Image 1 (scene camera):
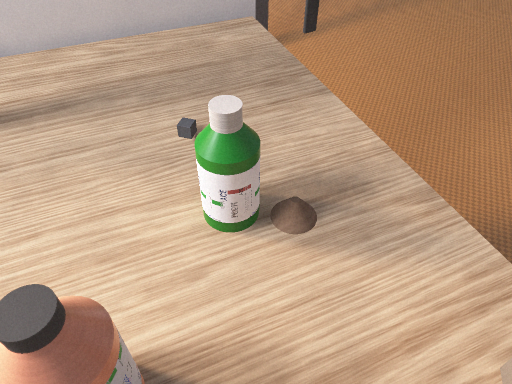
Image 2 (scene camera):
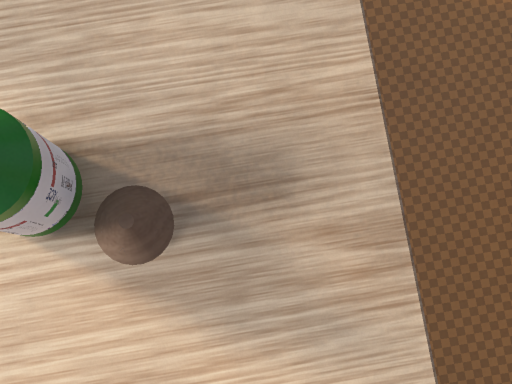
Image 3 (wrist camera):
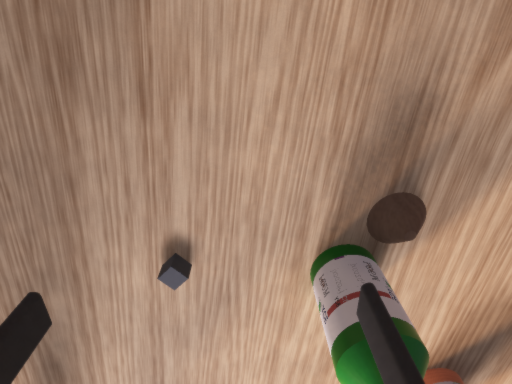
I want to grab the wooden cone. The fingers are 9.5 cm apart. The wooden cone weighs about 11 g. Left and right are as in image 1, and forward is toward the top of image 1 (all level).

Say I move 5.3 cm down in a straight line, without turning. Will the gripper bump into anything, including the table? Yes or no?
No
